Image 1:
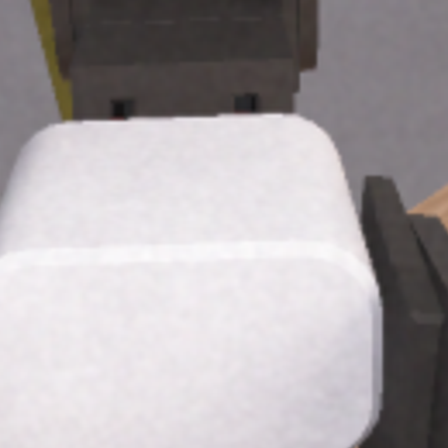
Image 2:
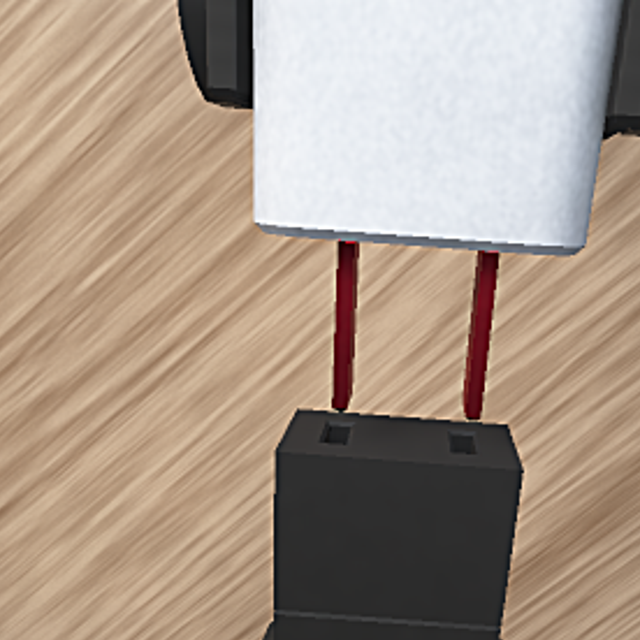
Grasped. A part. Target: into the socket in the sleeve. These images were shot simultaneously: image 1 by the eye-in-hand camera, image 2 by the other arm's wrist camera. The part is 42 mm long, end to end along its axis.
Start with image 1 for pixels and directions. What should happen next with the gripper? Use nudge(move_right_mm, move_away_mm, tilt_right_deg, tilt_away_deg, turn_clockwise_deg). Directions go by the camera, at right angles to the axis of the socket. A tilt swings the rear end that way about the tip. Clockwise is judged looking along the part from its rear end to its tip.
nudge(0.3, -0.1, 0, -1, 0)
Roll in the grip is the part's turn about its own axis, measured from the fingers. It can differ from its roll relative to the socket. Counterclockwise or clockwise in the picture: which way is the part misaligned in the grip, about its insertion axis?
counterclockwise
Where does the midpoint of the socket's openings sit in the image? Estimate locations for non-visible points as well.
[184, 132]
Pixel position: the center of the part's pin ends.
[180, 142]
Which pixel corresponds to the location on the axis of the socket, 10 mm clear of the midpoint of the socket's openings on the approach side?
[183, 168]
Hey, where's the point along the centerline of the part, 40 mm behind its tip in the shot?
[172, 352]
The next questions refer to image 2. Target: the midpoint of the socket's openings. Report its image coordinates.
[401, 436]
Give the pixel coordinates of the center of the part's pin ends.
[406, 408]
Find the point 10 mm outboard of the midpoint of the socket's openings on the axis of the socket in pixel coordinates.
[408, 335]
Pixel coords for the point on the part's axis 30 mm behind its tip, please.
[432, 56]
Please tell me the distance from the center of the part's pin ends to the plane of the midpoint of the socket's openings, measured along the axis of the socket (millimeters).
3 mm
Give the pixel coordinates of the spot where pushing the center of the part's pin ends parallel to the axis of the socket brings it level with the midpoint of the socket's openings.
[404, 436]
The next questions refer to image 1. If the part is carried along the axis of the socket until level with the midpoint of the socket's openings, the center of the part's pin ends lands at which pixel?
[181, 132]
